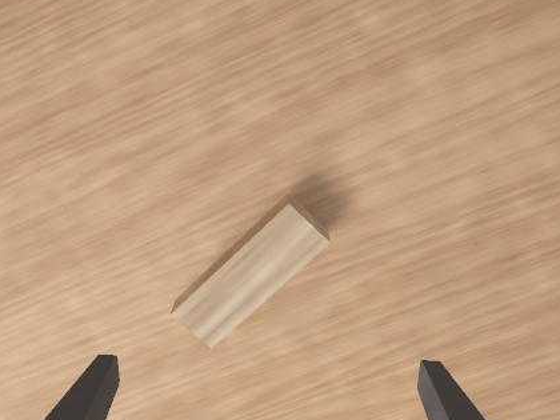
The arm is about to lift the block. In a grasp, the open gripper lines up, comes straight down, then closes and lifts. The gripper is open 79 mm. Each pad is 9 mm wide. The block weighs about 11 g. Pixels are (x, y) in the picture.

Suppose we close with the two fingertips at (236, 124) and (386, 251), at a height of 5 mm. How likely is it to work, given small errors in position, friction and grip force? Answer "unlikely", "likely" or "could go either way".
unlikely
